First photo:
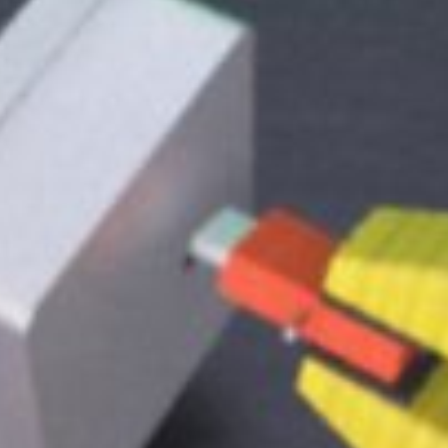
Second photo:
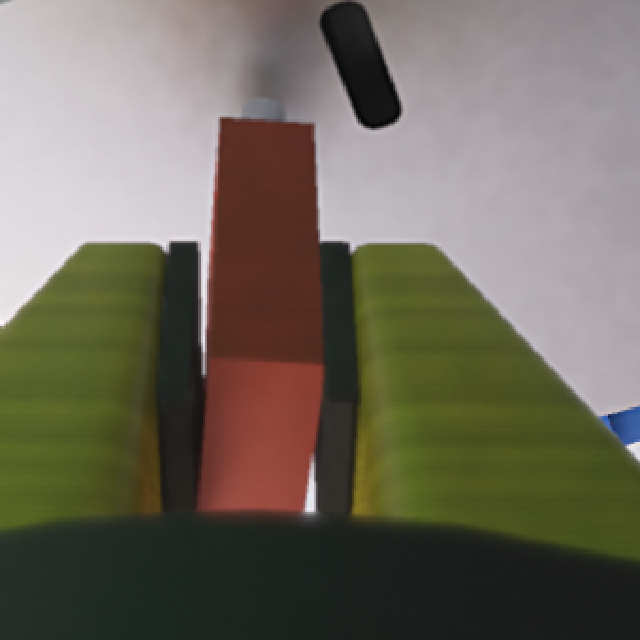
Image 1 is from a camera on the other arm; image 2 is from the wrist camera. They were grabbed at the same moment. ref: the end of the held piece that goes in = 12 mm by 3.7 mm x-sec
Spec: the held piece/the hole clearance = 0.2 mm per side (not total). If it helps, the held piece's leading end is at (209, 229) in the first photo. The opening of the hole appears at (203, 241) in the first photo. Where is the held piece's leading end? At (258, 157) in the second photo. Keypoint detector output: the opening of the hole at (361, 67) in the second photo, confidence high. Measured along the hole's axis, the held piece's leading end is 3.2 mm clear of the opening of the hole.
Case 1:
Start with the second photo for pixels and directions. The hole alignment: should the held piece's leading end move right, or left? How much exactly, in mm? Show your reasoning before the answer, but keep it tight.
Tip at (258, 157), hole at (361, 67)
Gap along the axis ≈ 3.2 mm
Pushed straight in, it lands at (259, 137)
Its miss has a component of 105.8 px left
Scale that way ≈ 12.01 px/mm
Offset = 105.8 / 12.01 = 8.8 mm
=> 8.8 mm right

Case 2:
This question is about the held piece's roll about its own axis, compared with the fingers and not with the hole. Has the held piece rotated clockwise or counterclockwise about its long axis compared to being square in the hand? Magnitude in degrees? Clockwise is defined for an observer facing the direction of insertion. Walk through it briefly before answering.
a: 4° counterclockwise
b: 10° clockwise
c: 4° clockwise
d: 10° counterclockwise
Across its tip, its midline runs from (238, 156) to (279, 159)
Square in the fingers, that would run from (238, 157) to (279, 157)
So it's rolled about 4° clockwise
=> c

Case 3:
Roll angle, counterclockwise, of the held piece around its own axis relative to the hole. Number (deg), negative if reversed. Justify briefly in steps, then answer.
Across its tip, its midline runs from (238, 156) to (279, 159)
Matched to the hole, that would run from (239, 164) to (278, 151)
So it's rolled about 25° clockwise
=> -25

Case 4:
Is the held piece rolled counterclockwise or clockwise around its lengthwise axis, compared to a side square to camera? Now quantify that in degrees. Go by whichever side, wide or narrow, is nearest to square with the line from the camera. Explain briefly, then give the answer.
Across its tip, its midline runs from (238, 156) to (279, 159)
Square to the camera, that would run from (238, 157) to (279, 157)
So it's rolled about 4° clockwise
=> 4° clockwise

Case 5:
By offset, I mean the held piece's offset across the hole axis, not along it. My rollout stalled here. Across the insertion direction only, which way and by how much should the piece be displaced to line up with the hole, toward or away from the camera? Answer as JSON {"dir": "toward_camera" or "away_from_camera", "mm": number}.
{"dir": "toward_camera", "mm": 6.2}

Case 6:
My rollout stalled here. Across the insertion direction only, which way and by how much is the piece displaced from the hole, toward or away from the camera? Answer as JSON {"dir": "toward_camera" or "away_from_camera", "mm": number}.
{"dir": "away_from_camera", "mm": 6.2}
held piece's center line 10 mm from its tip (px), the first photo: (266, 258)
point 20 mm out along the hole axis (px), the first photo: (314, 299)
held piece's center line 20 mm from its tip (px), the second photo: (258, 307)
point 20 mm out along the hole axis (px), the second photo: (375, 206)
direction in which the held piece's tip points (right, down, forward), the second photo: [0.02, -0.65, 0.76]
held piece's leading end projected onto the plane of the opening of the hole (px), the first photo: (191, 220)

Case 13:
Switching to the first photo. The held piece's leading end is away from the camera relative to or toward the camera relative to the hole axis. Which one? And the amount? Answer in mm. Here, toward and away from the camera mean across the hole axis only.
10.6 mm toward

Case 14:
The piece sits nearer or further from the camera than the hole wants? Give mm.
Nearer, 10.6 mm.
